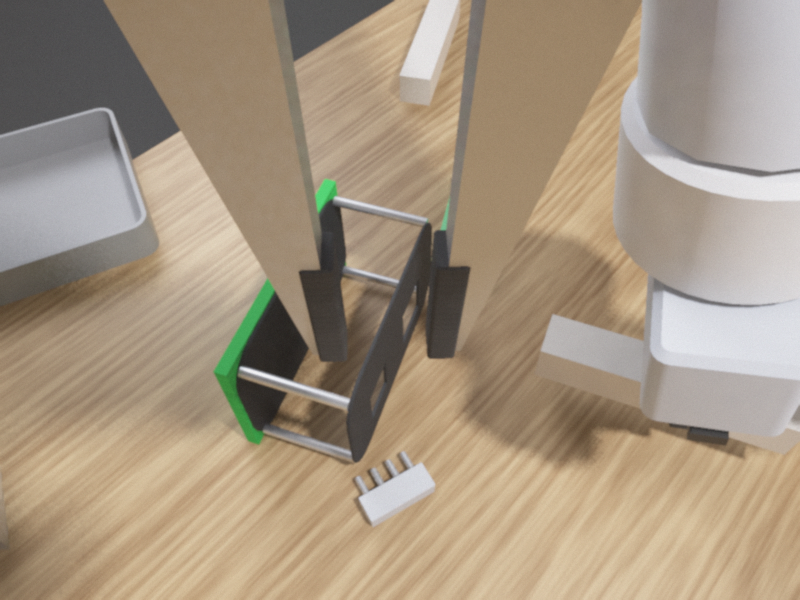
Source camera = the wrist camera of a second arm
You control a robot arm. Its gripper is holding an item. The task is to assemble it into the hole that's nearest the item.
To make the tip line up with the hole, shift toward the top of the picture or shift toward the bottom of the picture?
down
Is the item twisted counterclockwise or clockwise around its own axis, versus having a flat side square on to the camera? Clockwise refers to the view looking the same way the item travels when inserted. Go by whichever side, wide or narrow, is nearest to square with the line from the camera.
clockwise
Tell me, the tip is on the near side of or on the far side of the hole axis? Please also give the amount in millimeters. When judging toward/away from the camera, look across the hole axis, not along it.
Unclear from this view: probably between 11.0 mm to the near side and 1.0 mm to the far side. I'd look again from closer, or from another side.
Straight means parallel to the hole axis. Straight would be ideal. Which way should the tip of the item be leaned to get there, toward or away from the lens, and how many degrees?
Toward the lens, 3°
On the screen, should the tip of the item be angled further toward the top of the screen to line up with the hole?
No
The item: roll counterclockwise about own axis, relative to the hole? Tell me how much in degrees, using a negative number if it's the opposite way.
0
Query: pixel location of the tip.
(543, 344)
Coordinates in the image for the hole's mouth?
(411, 311)
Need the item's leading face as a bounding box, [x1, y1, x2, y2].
[534, 314, 552, 374]
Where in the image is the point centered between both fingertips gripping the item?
(681, 393)
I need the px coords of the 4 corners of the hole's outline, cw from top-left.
(419, 278), (418, 306), (403, 343), (403, 316)
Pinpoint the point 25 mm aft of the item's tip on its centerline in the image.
(595, 360)
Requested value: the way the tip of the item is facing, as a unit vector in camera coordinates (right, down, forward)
[-0.93, -0.29, 0.25]
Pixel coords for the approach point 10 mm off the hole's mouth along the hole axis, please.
(430, 316)
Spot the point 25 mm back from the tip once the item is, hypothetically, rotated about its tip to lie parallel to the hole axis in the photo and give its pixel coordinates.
(596, 359)
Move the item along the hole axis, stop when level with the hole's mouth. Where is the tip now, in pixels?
(409, 308)
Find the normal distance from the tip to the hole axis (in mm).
6.1
